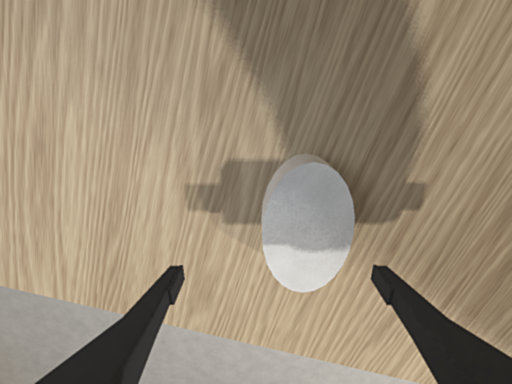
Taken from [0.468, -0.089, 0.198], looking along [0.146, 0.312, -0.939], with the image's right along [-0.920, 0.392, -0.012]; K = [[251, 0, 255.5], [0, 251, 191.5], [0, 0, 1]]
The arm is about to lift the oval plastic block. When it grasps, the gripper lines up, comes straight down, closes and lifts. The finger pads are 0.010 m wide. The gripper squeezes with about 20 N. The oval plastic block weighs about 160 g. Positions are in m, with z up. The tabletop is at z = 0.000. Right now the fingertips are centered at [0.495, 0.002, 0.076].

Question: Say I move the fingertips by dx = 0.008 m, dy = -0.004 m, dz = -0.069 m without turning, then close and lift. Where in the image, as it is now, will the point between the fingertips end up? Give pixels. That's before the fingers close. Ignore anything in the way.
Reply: [261, 217]

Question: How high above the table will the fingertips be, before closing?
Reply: 0.007 m

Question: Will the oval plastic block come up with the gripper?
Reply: No

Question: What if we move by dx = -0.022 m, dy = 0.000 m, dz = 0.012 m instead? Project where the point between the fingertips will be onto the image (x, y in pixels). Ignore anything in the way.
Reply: [317, 272]

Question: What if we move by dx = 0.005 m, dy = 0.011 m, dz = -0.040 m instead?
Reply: [272, 251]

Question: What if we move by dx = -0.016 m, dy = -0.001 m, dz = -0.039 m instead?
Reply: [293, 228]

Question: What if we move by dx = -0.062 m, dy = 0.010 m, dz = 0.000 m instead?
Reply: [387, 250]
